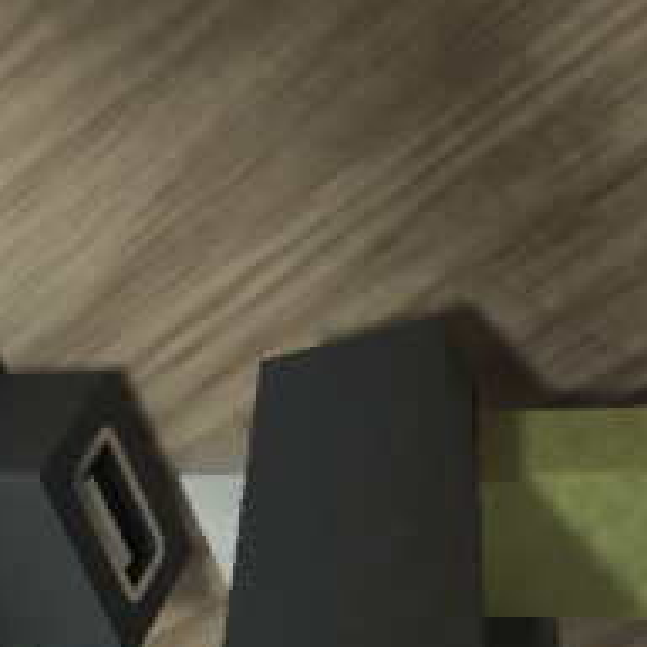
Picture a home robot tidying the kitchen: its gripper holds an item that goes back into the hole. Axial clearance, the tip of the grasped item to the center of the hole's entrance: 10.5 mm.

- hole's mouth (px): [120, 514]
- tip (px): [212, 513]
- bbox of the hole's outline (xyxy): [80, 437, 158, 591]
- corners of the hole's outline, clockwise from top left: [106, 437], [158, 547], [134, 591], [80, 478]
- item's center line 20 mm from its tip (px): [432, 513]
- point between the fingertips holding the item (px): [413, 481]
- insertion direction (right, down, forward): [-0.89, 0.14, 0.44]
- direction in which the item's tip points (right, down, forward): [-0.89, 0.14, 0.44]
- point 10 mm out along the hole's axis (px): [220, 513]
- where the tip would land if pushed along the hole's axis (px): [106, 514]
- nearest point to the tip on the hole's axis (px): [225, 513]
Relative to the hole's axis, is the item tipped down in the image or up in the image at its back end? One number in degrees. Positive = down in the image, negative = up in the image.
0.1
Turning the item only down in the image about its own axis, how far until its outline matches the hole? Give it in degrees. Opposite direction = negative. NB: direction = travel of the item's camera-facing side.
0.0
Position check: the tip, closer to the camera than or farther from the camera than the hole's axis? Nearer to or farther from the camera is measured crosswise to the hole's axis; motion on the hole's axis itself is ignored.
closer
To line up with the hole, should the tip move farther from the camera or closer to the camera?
farther
